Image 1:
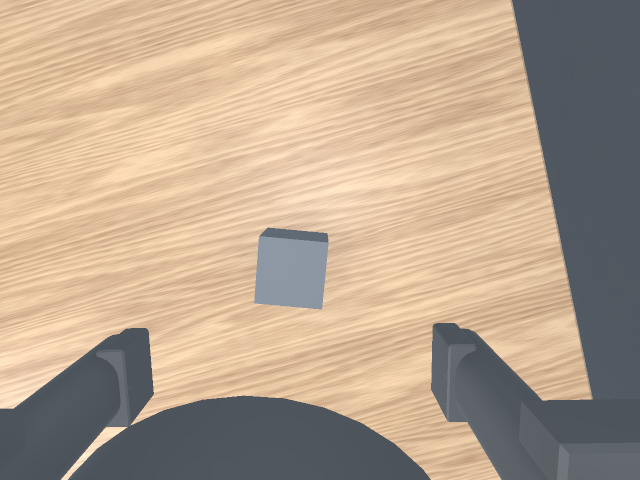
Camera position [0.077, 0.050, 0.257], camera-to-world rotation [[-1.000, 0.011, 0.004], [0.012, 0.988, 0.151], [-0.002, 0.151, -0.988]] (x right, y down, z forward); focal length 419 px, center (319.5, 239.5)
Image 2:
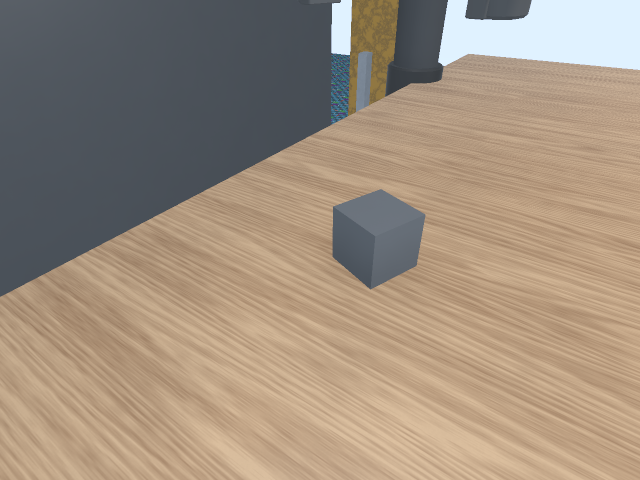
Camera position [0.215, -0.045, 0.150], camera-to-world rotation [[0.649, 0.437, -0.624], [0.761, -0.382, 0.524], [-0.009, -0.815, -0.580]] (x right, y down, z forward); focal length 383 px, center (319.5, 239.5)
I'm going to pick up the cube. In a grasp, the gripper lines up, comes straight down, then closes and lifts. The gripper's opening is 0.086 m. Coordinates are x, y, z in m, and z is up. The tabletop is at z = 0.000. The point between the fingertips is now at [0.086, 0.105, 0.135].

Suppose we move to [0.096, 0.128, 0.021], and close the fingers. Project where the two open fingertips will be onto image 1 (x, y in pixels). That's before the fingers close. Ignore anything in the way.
[216, 312] and [362, 309]

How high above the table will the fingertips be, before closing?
0.021 m

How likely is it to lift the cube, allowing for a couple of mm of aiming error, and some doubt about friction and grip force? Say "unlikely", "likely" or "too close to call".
too close to call
